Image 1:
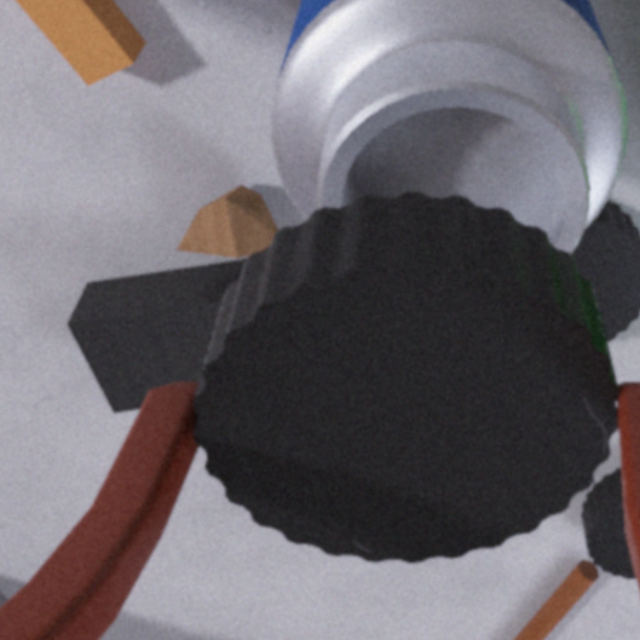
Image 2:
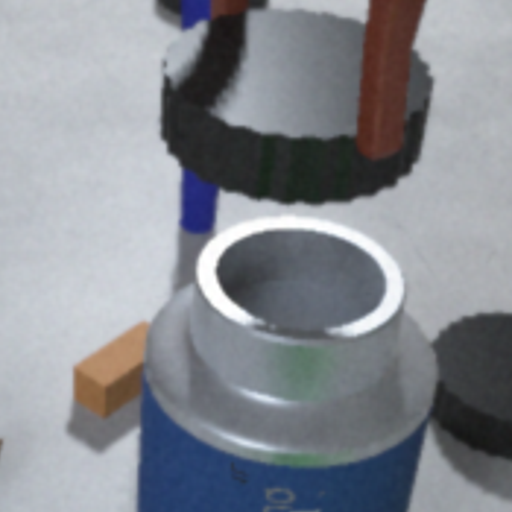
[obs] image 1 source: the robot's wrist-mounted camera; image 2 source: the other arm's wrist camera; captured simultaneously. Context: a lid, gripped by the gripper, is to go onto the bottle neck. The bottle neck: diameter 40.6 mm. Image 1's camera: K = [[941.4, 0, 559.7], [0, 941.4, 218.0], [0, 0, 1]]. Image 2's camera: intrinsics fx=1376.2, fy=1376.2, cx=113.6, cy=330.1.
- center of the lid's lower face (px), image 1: [414, 352]
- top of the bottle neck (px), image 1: [456, 207]
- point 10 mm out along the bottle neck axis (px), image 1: [458, 246]
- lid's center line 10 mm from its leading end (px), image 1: [413, 410]
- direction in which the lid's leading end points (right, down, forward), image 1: [-0.12, -0.56, 0.82]
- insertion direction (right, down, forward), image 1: [-0.12, -0.56, 0.82]
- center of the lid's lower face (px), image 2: [289, 133]
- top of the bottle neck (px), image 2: [300, 275]
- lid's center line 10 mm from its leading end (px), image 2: [295, 84]
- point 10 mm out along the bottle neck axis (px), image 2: [306, 232]
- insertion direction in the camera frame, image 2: [-0.02, 0.78, 0.63]
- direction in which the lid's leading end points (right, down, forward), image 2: [-0.02, 0.78, 0.63]
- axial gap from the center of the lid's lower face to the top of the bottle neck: 28.5 mm
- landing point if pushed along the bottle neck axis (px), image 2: [274, 261]
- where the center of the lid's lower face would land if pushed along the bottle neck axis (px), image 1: [416, 223]
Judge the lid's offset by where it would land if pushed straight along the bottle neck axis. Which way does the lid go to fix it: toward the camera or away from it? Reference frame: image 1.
Toward the camera, 2.8 mm.
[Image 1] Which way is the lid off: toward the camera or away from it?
Away from the camera, 2.8 mm.
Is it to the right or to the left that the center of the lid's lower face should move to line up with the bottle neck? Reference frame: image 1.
right
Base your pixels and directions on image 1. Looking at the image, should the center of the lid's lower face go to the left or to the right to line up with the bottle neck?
right
